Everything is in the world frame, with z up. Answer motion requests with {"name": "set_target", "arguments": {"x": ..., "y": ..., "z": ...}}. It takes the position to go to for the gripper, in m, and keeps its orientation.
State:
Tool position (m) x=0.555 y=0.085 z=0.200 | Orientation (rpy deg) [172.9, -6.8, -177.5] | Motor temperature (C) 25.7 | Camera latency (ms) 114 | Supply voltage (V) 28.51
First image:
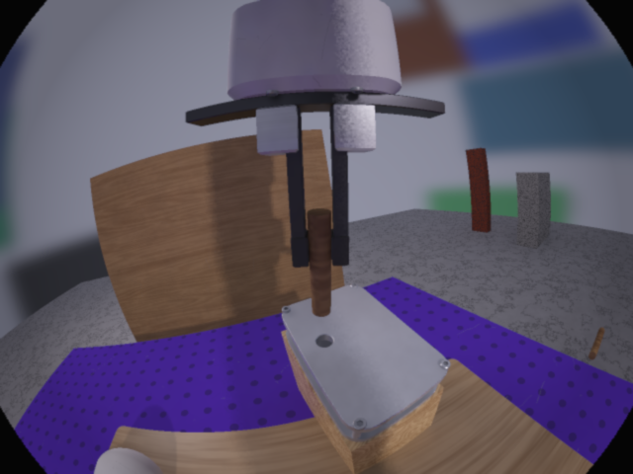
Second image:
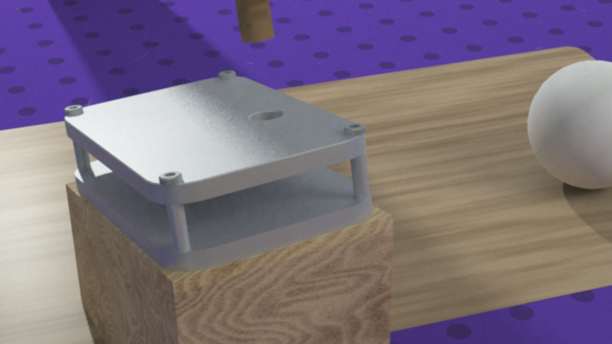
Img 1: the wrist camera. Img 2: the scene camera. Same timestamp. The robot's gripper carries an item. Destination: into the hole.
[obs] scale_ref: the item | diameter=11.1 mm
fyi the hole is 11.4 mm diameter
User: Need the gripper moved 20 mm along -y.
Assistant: {"name": "set_target", "arguments": {"x": 0.555, "y": 0.065, "z": 0.200}}
